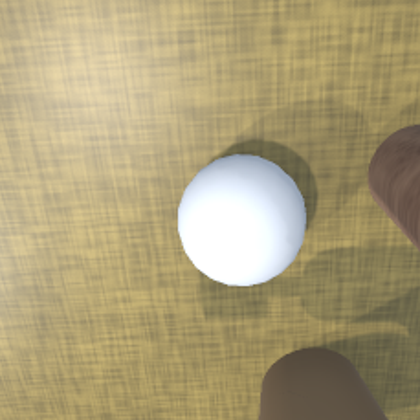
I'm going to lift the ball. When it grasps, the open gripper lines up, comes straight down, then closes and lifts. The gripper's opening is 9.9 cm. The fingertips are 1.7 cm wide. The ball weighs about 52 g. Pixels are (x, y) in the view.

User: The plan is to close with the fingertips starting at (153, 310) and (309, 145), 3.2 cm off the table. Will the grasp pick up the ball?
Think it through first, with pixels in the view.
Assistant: Way in: clear.
The fingers overlap it by 2.3 cm from their tips.
Width at the pads: 5.3 cm
Once gripped, the pads press on it about 10° from head-on.
Weight: about 52 g
Center of mass: (241, 222), 0.2 cm horizontally from the middle of where it's gripped
The pads can hold that.
Answer: Yes.
